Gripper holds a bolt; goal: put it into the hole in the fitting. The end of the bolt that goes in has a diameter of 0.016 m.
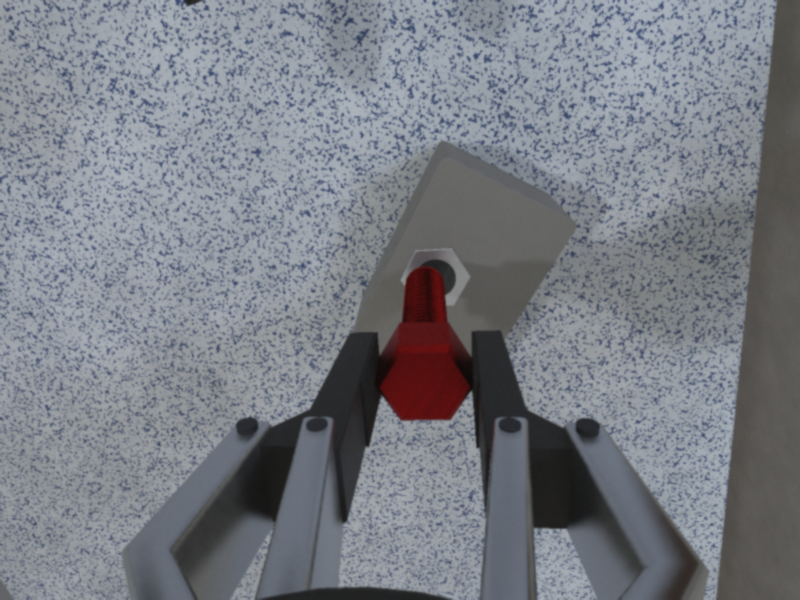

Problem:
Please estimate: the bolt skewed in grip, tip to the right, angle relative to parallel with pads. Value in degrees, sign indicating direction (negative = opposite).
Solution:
-2

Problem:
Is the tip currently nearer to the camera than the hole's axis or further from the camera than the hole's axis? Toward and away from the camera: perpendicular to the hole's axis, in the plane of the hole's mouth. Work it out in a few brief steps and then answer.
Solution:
Tip at (424, 283), hole at (435, 278)
Gap along the axis ≈ 10.4 mm
Pushed straight in, it lands at (424, 274)
Its miss has a component of 4.7 px nearer to the camera
Scale that way ≈ 2.19 px/mm
Offset = 4.7 / 2.19 = 2.1 mm
=> Nearer

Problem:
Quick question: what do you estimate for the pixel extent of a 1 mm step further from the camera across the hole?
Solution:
2.2

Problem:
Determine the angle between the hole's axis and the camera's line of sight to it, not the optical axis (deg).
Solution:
22 deg

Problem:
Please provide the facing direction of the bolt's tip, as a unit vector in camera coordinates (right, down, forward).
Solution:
[0.04, -0.40, 0.92]

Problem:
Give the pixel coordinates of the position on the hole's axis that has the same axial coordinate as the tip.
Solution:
(435, 288)
